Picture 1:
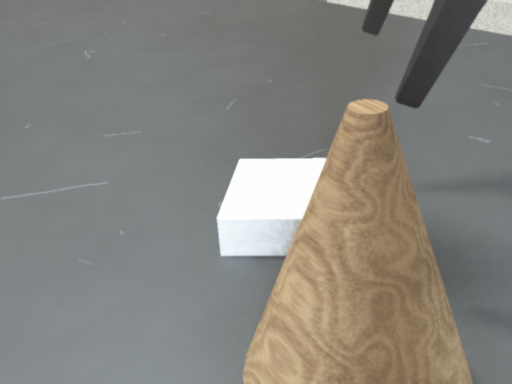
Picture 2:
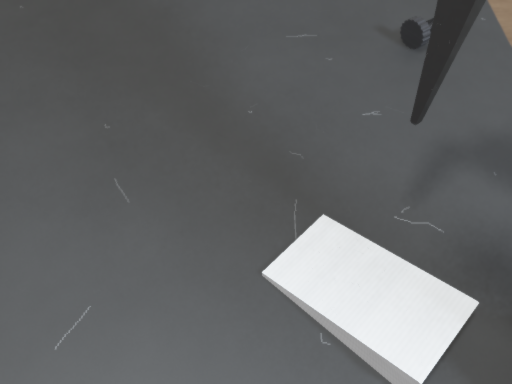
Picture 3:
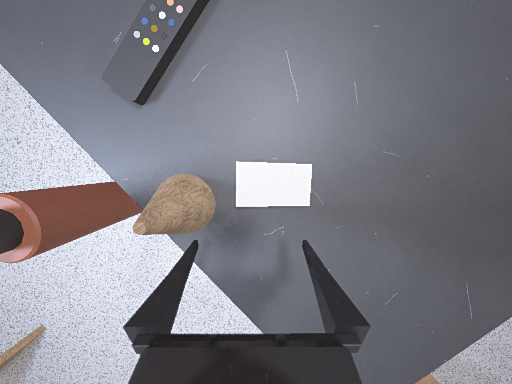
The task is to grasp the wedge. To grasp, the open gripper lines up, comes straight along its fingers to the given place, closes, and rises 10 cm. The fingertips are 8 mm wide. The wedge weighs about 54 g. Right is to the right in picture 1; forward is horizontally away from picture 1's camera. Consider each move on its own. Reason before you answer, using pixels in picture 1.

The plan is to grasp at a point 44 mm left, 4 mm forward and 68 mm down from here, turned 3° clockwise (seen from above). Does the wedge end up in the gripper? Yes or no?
Open fingertips: (276, 260) and (288, 159)
Their height above the table: 16 mm
Way in: clear.
The fingers overlap it by 6 mm from their tips.
They meet a corner or a slope.
That's too steep for friction to hold.
Answer: No

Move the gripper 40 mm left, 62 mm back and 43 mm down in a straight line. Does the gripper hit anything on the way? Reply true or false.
Path of the gripper's tip: (384, 62) to (298, 238)
Height above the table: 84 mm to 41 mm
After 33 mm, a finger hits the cone at (368, 178).
Answer: true
